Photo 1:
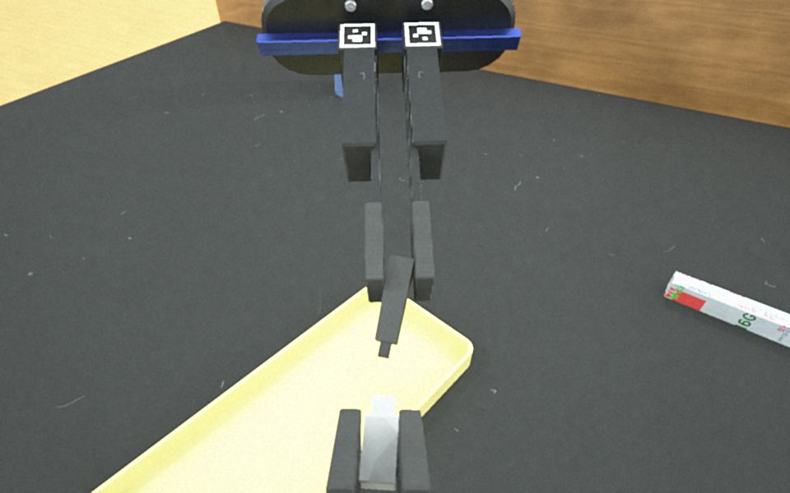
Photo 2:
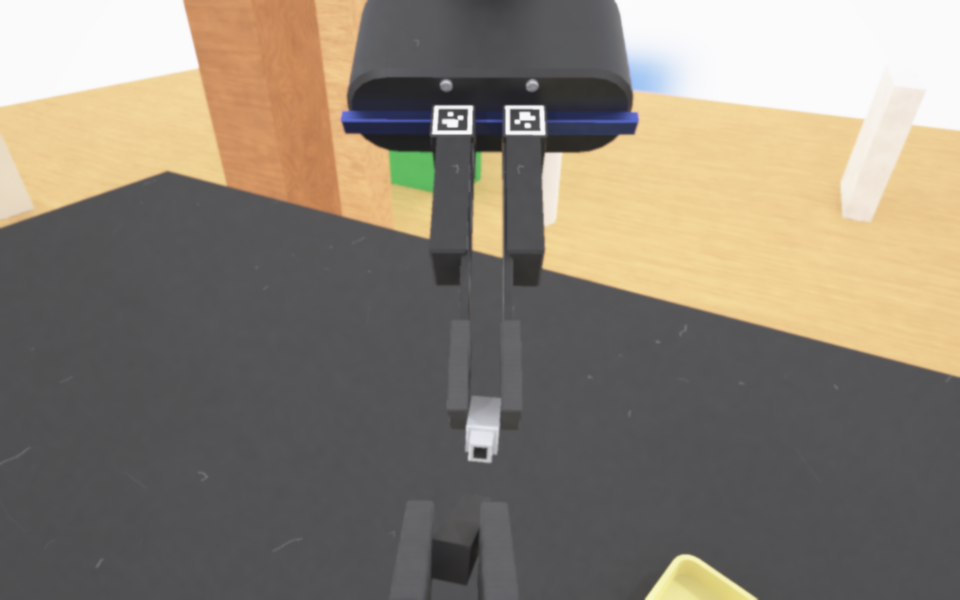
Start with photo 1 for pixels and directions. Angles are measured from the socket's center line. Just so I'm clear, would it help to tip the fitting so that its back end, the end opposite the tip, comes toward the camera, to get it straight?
No

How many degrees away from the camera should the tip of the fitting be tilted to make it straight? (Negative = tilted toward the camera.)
-20°

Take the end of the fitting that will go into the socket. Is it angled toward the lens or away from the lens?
Away from the lens

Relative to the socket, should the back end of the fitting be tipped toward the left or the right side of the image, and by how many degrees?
Toward the left side, 7 degrees

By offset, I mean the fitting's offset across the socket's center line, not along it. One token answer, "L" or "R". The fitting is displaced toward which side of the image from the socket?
L

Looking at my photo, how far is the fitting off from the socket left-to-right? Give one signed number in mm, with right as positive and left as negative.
-1.4 mm

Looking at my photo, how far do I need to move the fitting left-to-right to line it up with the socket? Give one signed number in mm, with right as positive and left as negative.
+1.4 mm

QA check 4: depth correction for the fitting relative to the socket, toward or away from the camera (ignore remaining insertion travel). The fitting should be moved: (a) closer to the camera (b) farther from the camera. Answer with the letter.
a
